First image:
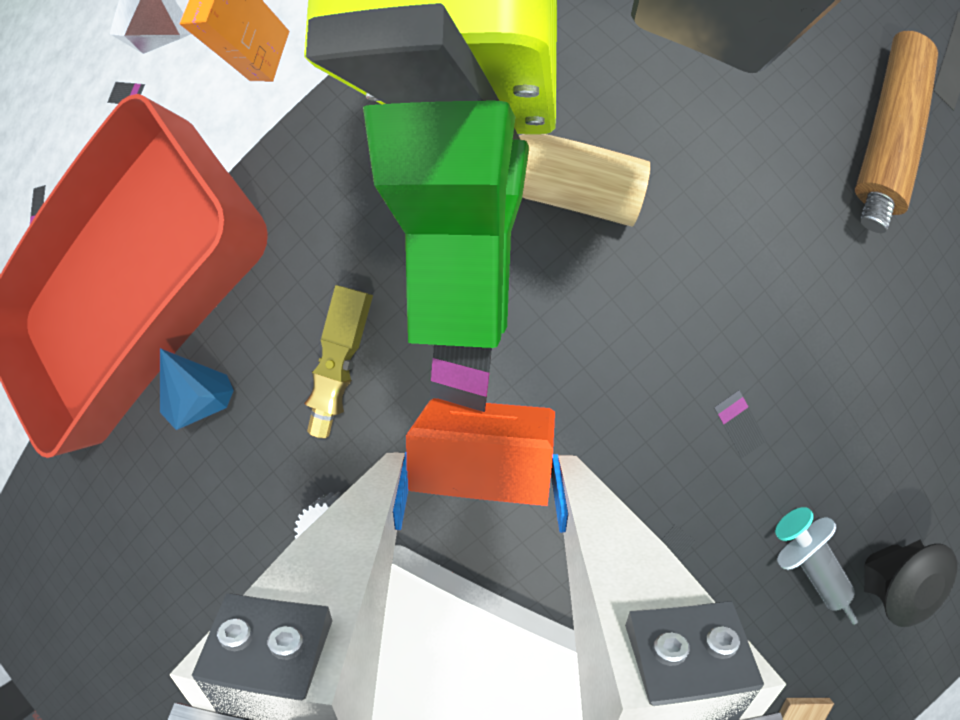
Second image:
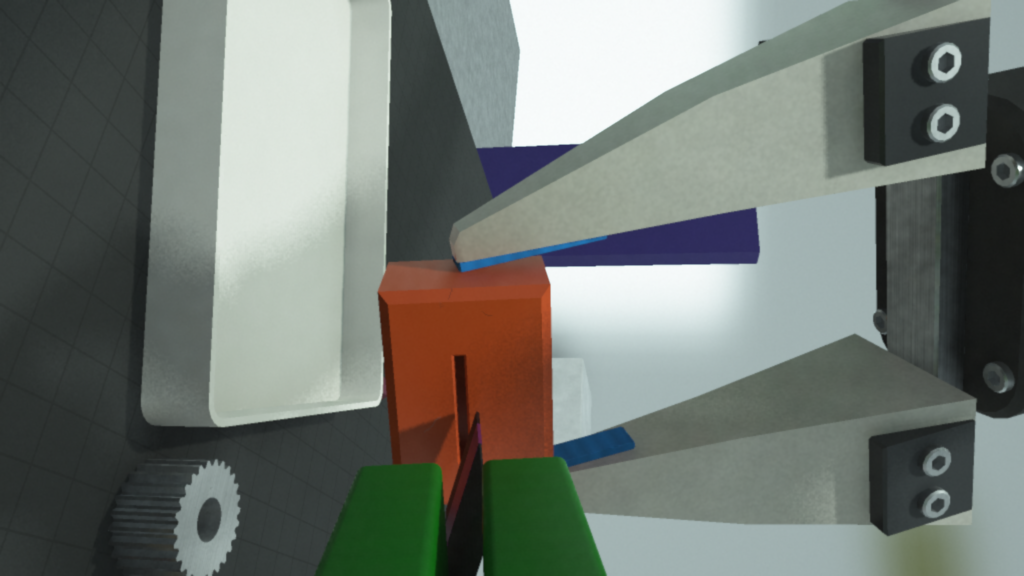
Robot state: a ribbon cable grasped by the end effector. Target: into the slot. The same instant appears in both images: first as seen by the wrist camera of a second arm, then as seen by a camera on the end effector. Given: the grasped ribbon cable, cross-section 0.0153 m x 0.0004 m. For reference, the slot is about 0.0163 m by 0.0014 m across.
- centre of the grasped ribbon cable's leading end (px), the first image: (456, 403)
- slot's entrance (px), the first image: (483, 415)
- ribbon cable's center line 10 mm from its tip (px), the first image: (460, 365)
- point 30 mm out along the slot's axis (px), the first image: (488, 292)
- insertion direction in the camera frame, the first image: [-0.04, 0.96, 0.27]
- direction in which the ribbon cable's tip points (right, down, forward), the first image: [-0.10, 0.95, 0.30]
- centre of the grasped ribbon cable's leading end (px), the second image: (462, 461)
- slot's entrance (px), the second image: (461, 410)
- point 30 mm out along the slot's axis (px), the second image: (458, 544)
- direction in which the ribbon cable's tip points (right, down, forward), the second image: [-0.08, -0.24, 0.97]
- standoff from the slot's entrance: 2.4 mm
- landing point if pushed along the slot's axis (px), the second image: (462, 452)
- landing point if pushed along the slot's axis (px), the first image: (456, 412)
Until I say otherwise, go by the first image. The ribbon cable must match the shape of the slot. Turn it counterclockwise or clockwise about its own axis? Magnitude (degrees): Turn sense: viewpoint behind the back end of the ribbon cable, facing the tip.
counterclockwise, 19°
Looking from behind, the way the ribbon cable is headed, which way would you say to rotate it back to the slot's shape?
Counterclockwise.
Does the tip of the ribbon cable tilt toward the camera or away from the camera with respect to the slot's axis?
away
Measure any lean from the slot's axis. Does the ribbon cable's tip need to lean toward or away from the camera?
It needs to lean toward the camera.
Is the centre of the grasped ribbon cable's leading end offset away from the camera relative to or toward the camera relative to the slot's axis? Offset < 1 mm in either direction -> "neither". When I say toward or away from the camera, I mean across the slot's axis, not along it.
away
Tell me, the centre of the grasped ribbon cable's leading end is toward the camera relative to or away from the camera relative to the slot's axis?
away
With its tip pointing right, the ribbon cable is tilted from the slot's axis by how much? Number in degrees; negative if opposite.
-3
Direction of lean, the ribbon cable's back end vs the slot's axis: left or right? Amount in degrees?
right, 3°
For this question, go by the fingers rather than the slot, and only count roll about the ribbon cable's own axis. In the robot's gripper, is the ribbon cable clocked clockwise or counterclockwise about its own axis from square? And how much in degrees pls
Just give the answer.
clockwise, 19°
